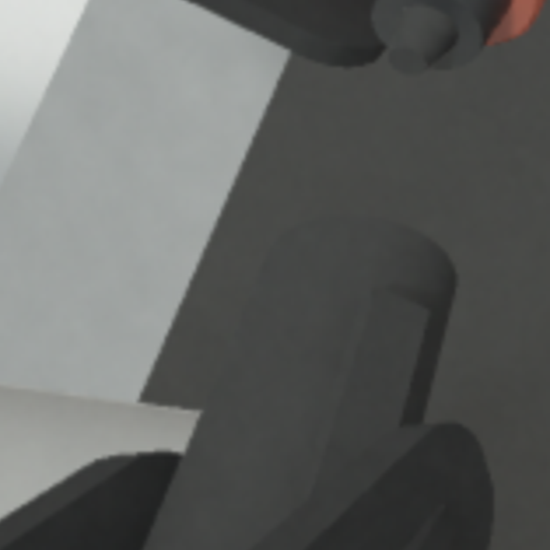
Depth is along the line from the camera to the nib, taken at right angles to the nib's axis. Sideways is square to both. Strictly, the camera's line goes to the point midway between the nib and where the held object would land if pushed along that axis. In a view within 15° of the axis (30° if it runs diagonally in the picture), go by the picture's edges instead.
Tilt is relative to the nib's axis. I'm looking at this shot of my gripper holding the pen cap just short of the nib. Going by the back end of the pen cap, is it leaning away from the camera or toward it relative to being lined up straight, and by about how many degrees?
Toward the camera, 6°
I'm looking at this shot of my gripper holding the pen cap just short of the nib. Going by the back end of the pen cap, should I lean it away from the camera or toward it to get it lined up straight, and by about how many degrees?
Away from the camera, 6°
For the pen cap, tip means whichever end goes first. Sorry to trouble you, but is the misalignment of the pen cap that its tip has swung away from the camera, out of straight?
Yes
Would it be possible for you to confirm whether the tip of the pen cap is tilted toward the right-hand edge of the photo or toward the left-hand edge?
It is tilted toward the left-hand edge.
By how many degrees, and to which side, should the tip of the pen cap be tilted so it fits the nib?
7° to the right
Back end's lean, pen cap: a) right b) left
a
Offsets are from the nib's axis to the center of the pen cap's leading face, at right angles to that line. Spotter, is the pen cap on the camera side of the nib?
No
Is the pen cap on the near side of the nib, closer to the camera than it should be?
No
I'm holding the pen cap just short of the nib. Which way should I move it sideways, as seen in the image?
Left.
